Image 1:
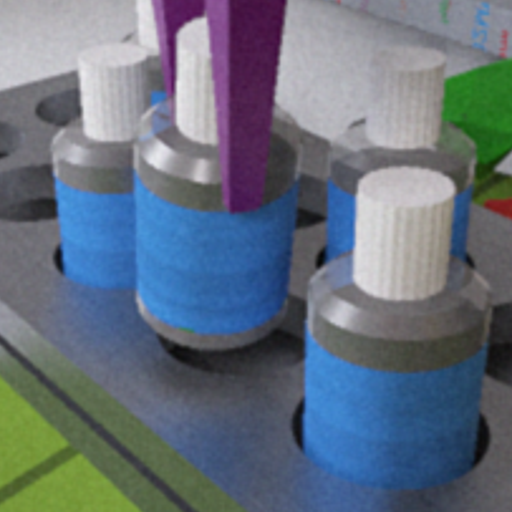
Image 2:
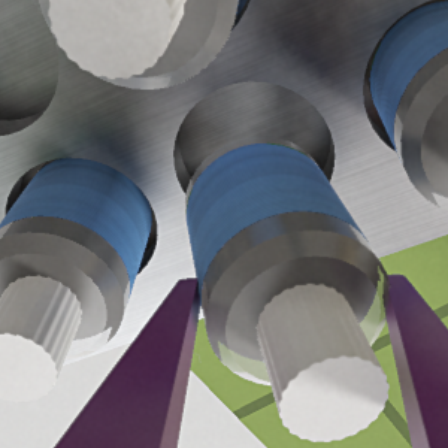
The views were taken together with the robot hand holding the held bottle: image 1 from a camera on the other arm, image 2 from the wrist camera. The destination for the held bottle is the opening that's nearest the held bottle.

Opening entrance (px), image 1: [241, 327]
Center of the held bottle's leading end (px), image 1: [211, 308]
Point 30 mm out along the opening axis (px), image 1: [238, 140]
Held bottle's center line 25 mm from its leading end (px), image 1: [217, 167]
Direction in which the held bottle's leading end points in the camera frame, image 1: [0.01, 0.74, 0.67]
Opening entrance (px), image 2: [254, 160]
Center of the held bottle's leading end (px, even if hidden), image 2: [254, 197]
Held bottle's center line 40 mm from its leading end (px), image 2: [323, 372]
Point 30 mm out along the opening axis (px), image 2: [250, 265]
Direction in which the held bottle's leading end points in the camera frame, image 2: [-0.17, -0.48, 0.86]
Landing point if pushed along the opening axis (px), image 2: [254, 186]
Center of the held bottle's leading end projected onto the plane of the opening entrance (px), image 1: [212, 332]

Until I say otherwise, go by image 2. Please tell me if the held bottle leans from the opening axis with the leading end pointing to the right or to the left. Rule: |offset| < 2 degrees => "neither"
Left

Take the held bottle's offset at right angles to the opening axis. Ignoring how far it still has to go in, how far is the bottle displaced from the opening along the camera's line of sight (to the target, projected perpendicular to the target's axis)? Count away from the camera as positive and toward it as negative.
+4.4 mm

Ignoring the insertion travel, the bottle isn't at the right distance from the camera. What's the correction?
Bring it closer to the camera.

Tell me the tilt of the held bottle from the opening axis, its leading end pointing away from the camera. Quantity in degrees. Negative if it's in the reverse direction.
0.8

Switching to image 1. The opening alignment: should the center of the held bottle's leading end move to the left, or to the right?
Right

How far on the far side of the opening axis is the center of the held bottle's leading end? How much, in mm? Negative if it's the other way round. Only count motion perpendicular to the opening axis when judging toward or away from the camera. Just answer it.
-1.1

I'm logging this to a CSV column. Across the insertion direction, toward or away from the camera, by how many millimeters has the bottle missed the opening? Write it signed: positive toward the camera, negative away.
1.1
